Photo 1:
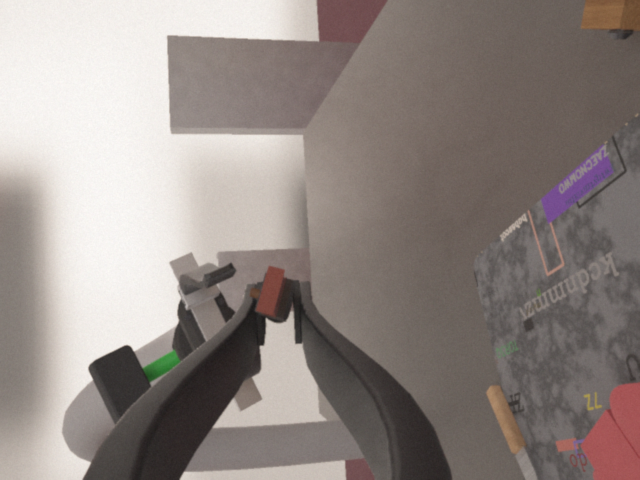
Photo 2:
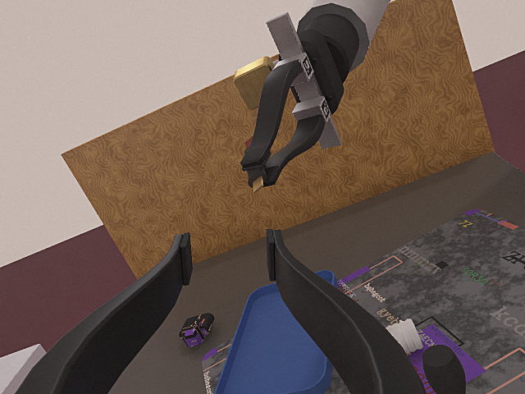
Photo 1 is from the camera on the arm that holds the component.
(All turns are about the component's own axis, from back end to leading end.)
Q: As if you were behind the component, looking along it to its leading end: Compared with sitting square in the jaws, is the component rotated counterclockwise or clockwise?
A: clockwise
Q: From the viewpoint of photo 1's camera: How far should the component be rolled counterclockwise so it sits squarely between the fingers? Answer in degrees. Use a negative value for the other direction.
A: 17
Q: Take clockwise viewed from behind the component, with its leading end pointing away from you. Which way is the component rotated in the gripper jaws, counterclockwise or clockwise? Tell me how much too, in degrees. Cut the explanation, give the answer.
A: 17° clockwise
